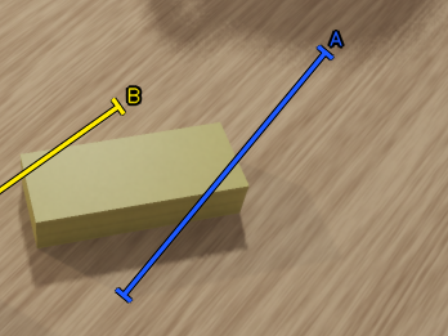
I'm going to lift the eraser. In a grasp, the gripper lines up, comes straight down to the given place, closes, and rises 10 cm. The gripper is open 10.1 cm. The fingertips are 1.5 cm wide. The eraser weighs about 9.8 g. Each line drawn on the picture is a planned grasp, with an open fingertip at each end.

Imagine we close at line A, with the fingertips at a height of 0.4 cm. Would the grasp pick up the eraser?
No.
